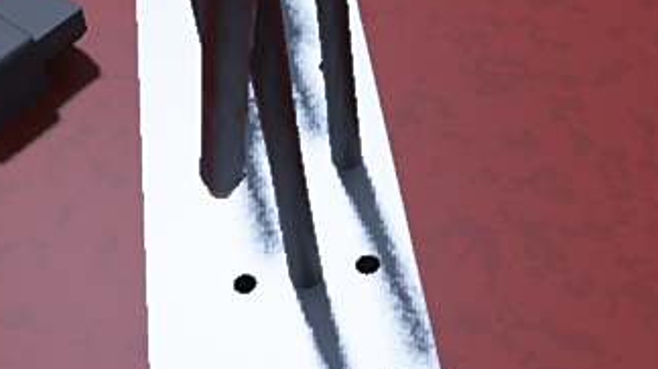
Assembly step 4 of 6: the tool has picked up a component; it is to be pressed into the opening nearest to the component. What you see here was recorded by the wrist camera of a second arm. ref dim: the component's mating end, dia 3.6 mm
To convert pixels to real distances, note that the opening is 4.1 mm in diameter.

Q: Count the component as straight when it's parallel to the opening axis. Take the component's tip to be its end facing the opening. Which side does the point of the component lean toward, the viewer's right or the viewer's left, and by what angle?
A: The viewer's left, 6°
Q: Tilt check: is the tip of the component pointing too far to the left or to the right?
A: left
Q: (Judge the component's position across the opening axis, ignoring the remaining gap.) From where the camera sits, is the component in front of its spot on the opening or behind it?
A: in front
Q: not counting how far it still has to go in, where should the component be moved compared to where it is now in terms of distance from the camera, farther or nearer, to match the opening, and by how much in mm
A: farther, 4.8 mm
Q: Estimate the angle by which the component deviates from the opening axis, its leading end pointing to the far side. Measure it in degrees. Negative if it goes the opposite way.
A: 20
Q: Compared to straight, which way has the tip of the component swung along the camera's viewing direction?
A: Away from the camera
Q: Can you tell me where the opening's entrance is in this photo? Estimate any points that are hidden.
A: (245, 284)
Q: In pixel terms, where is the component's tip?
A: (220, 187)
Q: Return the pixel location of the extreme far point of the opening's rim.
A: (242, 274)
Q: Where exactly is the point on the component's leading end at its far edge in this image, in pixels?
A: (217, 175)
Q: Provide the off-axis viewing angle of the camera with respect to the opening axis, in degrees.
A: 34 deg
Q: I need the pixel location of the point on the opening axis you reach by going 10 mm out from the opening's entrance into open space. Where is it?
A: (234, 248)
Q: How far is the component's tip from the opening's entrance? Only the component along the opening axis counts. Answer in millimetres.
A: 30.1 mm
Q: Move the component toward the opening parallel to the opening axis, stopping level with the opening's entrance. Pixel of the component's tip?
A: (254, 307)
